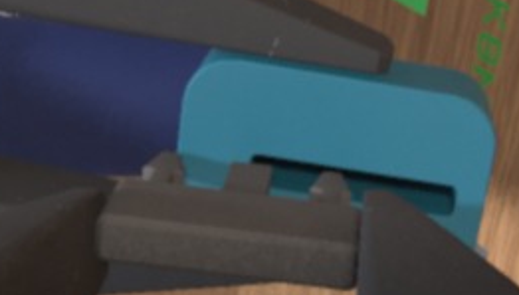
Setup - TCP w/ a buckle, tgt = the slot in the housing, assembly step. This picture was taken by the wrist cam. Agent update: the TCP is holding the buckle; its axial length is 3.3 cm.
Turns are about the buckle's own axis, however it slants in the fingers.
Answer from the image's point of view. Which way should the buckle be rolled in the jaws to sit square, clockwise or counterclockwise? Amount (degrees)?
7 degrees counterclockwise
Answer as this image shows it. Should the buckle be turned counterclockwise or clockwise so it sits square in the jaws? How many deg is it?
7 degrees counterclockwise
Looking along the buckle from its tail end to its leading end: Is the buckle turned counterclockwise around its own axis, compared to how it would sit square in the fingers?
no
